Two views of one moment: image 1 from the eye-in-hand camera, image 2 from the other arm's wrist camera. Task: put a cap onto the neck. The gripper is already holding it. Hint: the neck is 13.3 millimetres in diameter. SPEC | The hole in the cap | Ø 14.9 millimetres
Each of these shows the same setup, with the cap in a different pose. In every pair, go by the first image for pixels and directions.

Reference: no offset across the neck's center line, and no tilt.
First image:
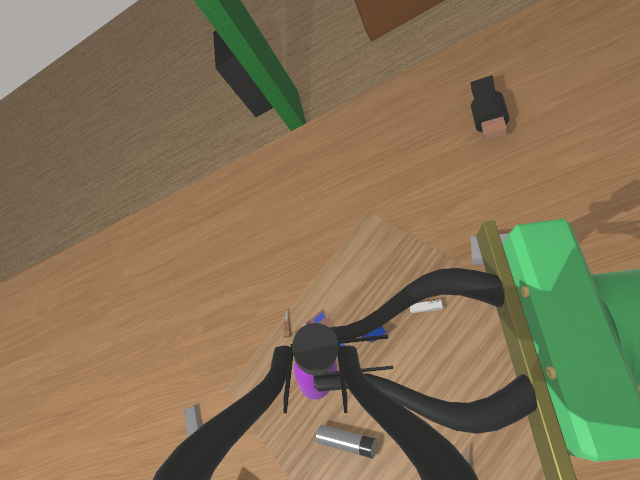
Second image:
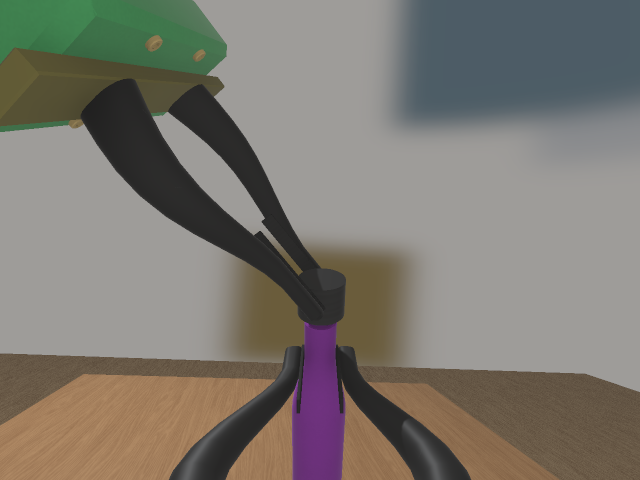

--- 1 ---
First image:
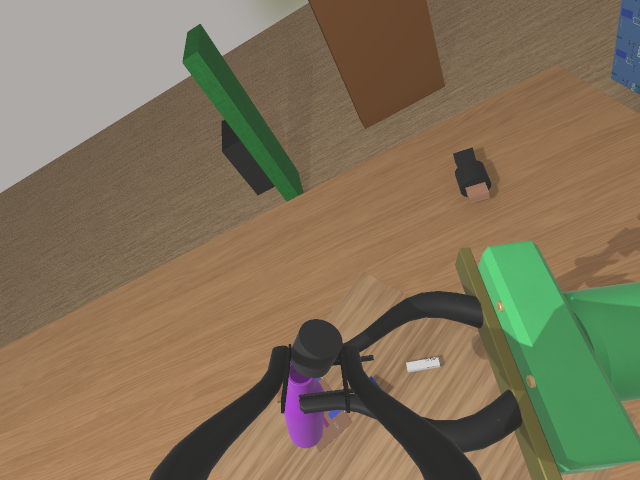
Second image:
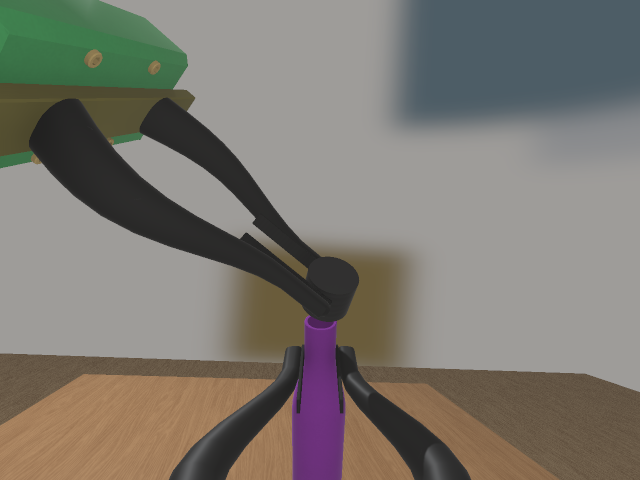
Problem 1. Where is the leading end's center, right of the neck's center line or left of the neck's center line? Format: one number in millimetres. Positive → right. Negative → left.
5
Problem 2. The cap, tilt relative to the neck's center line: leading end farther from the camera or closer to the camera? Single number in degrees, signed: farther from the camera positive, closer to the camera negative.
-11.7

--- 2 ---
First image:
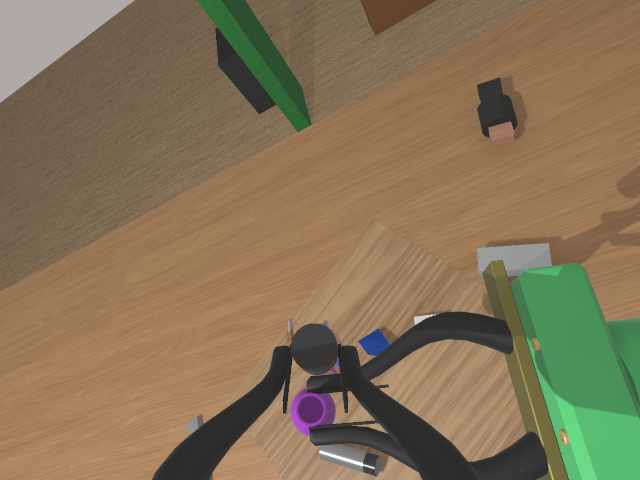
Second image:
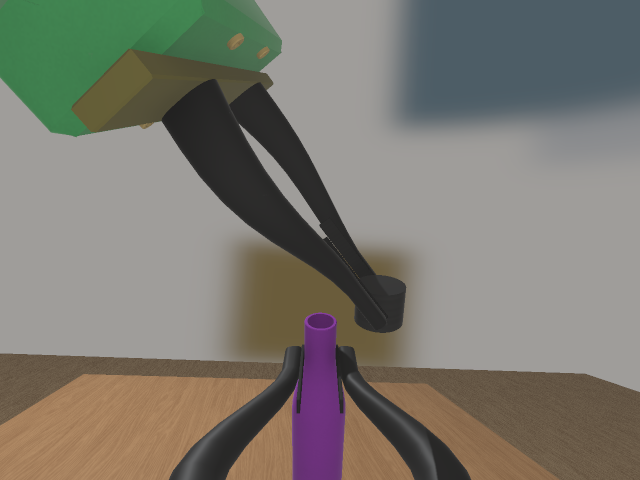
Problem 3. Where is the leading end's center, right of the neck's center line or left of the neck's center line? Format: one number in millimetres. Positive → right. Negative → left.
3
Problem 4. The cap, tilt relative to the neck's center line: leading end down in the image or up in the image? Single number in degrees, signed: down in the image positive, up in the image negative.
0.0
